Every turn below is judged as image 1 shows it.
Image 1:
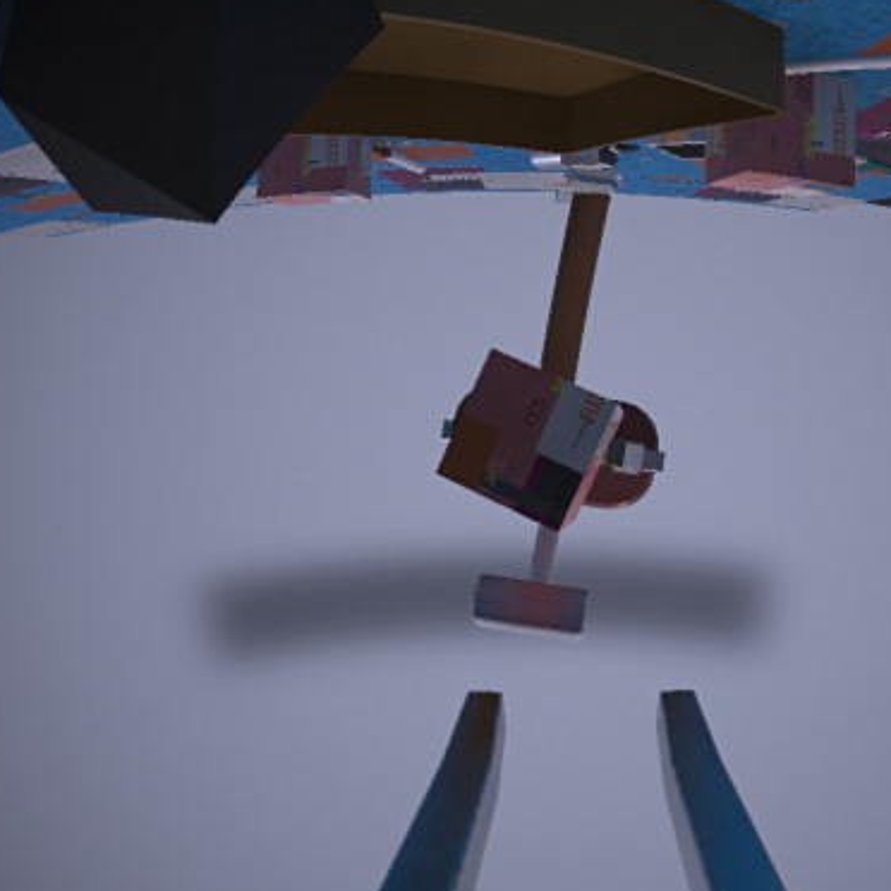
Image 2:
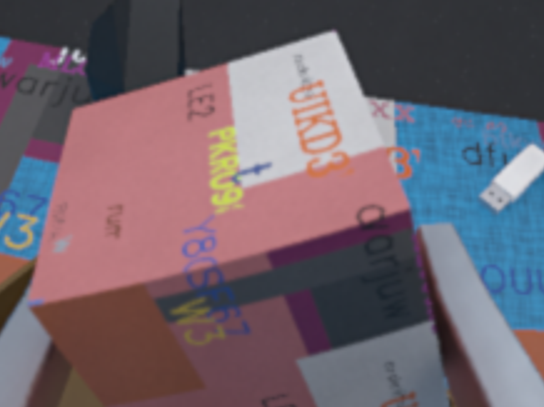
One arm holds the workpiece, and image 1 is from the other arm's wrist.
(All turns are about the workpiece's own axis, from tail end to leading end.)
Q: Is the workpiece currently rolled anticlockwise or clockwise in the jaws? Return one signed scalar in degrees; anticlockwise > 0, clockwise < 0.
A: -16
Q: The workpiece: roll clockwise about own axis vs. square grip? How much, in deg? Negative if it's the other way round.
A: 16
